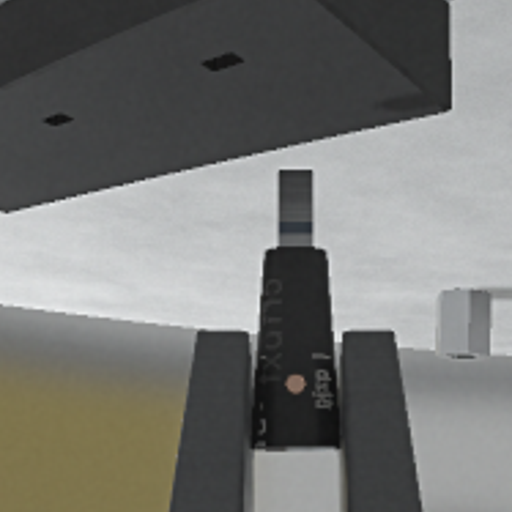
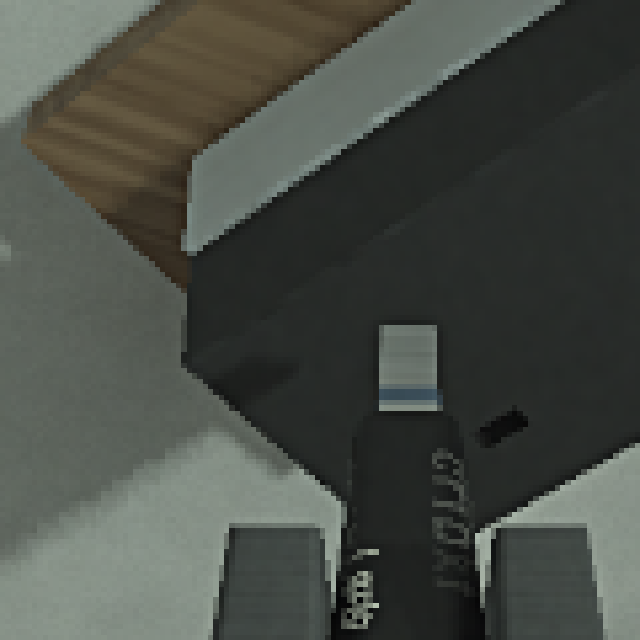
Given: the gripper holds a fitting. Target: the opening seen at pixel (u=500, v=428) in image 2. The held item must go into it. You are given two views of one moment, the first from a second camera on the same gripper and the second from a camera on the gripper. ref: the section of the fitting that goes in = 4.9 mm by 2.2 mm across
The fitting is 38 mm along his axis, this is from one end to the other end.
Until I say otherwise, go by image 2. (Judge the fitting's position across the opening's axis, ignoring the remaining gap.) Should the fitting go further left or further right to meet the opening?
right
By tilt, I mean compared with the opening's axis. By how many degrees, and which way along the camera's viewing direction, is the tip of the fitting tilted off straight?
2° toward the camera
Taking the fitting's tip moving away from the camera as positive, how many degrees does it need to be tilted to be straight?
2°
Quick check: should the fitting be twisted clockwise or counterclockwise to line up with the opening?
counterclockwise
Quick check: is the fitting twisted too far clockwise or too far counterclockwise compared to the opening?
clockwise
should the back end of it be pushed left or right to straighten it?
right
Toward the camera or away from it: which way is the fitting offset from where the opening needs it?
Toward
